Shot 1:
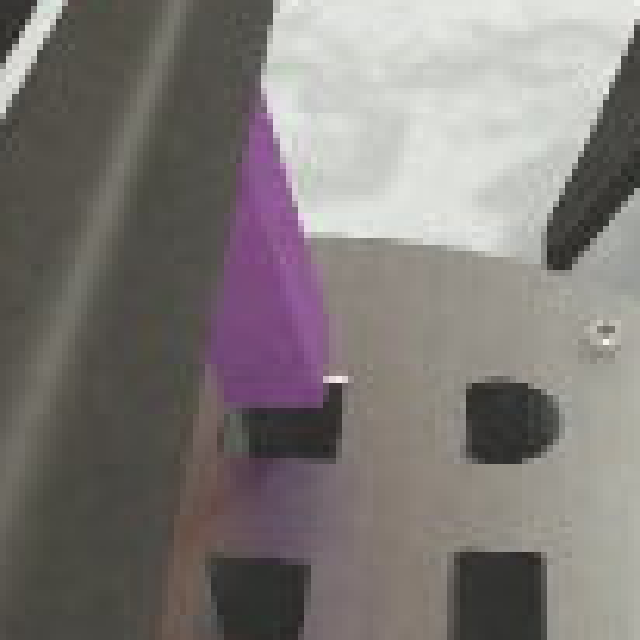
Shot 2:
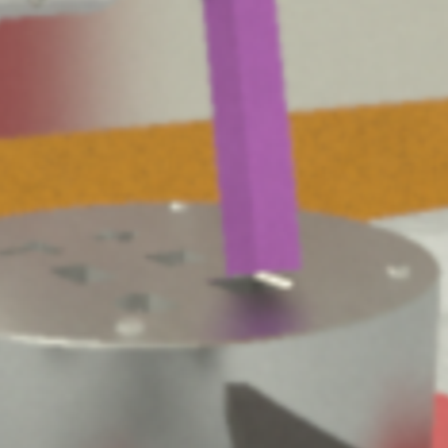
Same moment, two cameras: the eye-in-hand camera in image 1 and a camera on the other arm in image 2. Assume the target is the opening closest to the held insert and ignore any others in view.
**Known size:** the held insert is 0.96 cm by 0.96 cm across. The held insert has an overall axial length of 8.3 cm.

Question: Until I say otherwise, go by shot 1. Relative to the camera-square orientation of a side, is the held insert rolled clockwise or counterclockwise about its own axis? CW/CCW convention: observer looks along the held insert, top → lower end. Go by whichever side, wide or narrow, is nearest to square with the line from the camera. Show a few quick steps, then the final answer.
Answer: Across its lower end, its midline runs from (233, 366) to (327, 365)
Square to the camera, that would run from (234, 381) to (325, 350)
So it's rolled about 22° clockwise
Answer: clockwise

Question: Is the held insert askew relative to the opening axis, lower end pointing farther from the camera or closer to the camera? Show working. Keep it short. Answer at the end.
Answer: Lower end at (279, 366)
20 mm back along its center line: (237, 245)
If it were straight, that would be at (261, 206)
The difference has a component of 30.5 px closer to the camera
At about 6.63 px/mm, that's 30.5 / 6.63 = 4.6 mm
Its top leans asin(4.6 / 20) = 13° that way, so its lower end points farther from the camera
Answer: farther

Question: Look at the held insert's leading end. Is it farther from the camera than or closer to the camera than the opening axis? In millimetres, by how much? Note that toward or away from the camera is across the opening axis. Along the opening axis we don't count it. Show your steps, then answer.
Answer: Shot 1: lower end at (279, 366), opening at (283, 415)
Shot 2: lower end at (264, 272), opening at (247, 283)
Let g be the gap along the axis, d the offset away from shot 1's camera, and s the offset to the right in shot 1
s ≈ 0.3 mm
In shot 1 it looks 5.0 mm out along the axis: 0.72 g + 0.7 d = 5.0
In shot 2 it looks 1.9 mm out along the axis: 0.97 g - 0.17 d - 0.2 s = 1.9
Solving: g = 2.8 mm, d = 4.3 mm
Answer: 4.3 mm farther

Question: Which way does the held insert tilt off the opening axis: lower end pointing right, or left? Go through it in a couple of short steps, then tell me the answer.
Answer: Lower end at (279, 366)
20 mm back along its center line: (237, 245)
If it were straight, that would be at (261, 206)
The difference has a component of 27.4 px left
At about 10.96 px/mm, that's 27.4 / 10.96 = 2.5 mm
Its top leans asin(2.5 / 20) = 7° that way, so its lower end points right
Answer: right
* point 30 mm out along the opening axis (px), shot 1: (253, 169)
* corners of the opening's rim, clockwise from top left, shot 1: (236, 375), (344, 380), (333, 457), (219, 452)
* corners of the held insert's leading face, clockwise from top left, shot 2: (226, 275), (269, 271), (301, 269), (258, 273)
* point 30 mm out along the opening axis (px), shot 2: (247, 117)
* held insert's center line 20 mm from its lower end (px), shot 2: (254, 159)
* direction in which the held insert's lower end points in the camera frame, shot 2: [0.09, 1.00, -0.03]
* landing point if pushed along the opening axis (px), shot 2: (264, 287)
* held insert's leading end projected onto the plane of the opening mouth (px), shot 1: (282, 386)

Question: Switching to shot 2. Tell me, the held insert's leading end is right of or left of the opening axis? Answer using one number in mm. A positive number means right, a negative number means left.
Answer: 3.1
